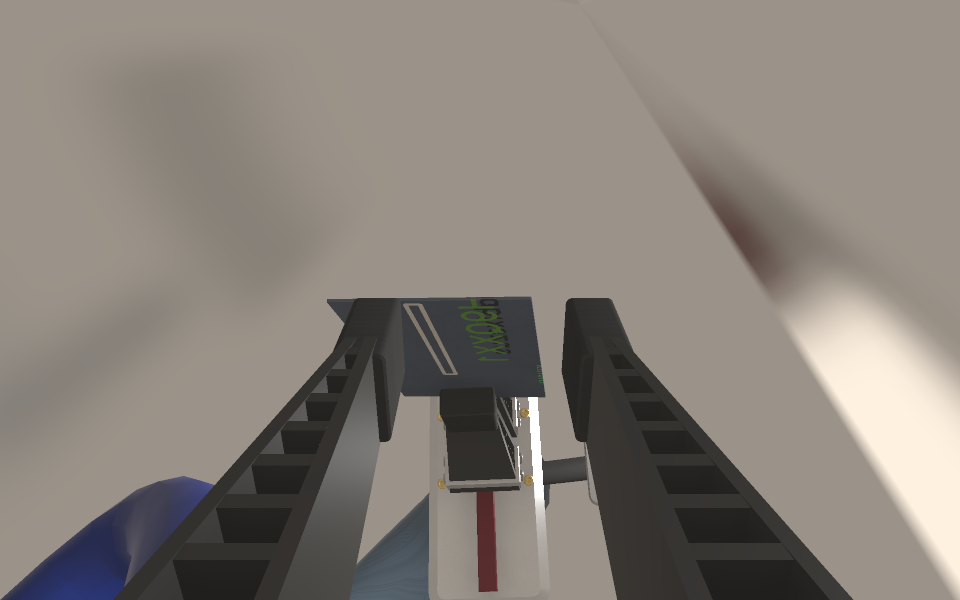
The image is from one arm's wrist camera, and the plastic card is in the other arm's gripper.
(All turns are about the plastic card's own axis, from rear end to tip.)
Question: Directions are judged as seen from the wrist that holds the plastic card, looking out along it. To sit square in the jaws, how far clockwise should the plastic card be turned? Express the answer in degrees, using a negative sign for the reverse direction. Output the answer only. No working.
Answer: 4
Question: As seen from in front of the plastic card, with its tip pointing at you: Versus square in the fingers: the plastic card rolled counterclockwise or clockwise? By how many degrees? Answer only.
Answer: Clockwise, 4°
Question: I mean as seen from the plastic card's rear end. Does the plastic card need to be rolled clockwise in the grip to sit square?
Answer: Yes
